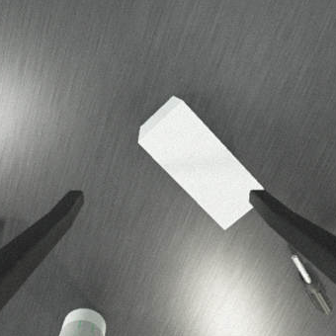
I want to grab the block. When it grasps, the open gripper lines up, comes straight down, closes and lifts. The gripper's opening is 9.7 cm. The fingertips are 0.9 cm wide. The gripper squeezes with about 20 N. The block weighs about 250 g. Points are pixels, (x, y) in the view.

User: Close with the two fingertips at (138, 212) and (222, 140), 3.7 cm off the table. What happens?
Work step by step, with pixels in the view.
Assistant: Way in: clear.
The fingers overlap it by 3.0 cm from their tips.
Width at the pads: 4.2 cm
Once gripped, the pads press on it head-on.
Weight: about 250 g
Center of mass: (196, 156), 0.3 cm horizontally from the middle of where it's gripped
The pads can hold that.
Answer: It's held firmly, and lifts cleanly.
